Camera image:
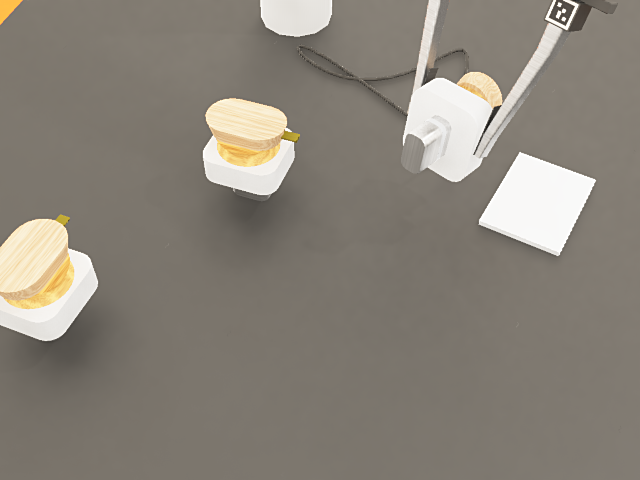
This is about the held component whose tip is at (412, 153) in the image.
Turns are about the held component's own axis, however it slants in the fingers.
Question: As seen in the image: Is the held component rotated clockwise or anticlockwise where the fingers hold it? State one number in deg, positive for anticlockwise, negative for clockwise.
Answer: -1
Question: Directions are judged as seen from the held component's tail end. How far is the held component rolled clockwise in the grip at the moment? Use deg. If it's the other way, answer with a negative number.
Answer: -1
